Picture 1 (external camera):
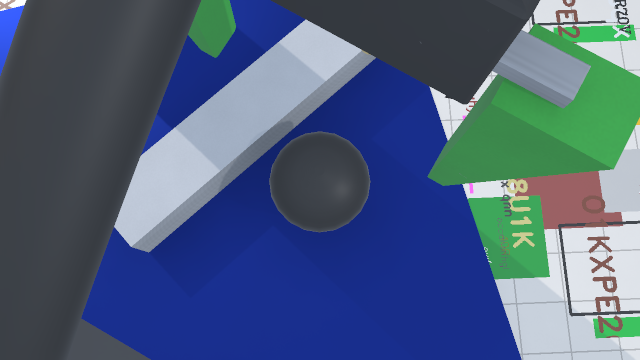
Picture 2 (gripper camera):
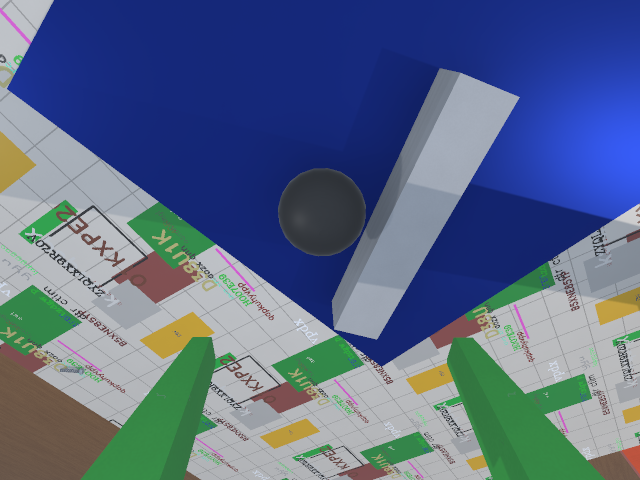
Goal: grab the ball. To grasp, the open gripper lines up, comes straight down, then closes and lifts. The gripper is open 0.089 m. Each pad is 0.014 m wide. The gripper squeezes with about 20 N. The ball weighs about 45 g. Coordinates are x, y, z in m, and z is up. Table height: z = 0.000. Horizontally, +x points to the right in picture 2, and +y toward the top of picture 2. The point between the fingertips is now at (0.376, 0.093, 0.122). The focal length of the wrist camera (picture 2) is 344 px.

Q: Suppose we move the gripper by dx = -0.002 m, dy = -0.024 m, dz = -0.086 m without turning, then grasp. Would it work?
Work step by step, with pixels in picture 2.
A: Open fingertips: (249, 269) and (391, 270)
Their height above the table: 0.037 m
Way in: clear.
Between the pads: nothing. They close 0.004 m to the side of it.
Answer: No

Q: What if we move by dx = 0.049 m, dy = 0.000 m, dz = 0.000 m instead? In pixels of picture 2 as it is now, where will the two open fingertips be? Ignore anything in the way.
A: (345, 346) and (576, 346)

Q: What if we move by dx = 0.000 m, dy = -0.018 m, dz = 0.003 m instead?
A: (219, 386) and (444, 385)

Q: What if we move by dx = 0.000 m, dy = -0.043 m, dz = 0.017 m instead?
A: (220, 460) and (444, 457)

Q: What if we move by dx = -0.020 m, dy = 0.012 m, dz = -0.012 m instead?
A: (163, 301) and (394, 302)

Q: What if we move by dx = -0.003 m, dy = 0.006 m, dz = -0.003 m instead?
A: (205, 330) and (442, 331)

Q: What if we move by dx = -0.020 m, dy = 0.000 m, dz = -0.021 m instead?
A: (179, 310) and (388, 311)
